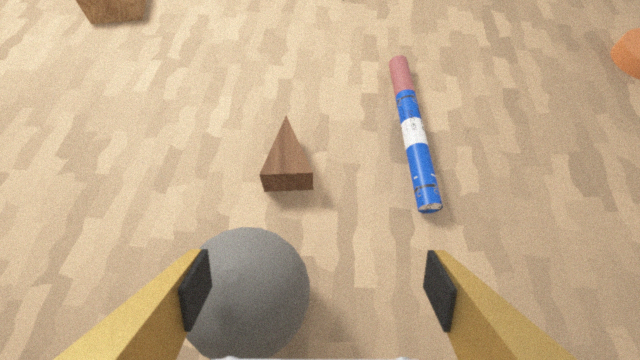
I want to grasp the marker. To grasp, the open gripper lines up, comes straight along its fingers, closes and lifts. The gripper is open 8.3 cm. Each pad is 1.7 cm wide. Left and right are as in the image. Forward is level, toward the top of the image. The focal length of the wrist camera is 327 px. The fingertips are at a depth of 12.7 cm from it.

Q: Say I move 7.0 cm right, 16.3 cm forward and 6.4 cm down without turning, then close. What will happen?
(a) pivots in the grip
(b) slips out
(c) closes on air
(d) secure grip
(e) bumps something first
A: d
